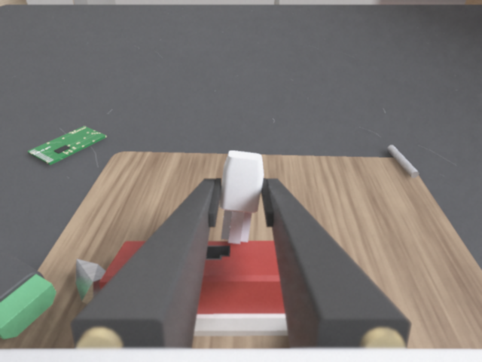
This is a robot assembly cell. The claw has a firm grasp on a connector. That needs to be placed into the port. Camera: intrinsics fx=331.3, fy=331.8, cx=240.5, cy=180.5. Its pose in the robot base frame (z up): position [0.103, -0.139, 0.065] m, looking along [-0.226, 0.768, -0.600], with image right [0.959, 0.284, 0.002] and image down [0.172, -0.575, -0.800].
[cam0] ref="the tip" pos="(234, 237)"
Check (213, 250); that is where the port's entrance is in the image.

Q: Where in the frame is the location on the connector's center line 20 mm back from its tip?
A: (240, 195)
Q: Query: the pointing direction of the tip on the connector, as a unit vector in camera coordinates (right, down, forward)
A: [-0.12, 0.94, 0.33]
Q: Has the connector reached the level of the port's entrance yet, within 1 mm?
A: Yes
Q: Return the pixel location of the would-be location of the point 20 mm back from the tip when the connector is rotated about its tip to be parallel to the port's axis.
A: (234, 194)
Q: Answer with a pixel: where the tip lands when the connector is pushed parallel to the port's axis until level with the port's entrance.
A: (234, 239)
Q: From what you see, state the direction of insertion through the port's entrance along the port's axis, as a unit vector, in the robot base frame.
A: [0.09, -0.28, -0.96]
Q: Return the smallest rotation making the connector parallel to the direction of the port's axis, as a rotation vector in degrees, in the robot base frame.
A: [2, -6, 2]
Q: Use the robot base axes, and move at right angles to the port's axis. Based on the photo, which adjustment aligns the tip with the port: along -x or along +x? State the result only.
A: -x
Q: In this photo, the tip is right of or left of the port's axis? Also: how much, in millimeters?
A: 8.7 mm right
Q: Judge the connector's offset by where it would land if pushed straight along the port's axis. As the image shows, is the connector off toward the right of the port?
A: Yes
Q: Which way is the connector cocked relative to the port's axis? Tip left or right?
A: Left
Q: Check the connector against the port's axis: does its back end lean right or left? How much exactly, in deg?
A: 7° right
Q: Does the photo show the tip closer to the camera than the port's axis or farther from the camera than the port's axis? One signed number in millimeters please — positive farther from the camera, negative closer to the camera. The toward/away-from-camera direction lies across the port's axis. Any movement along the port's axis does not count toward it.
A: 9.2
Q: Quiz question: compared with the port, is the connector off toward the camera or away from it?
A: Away from it
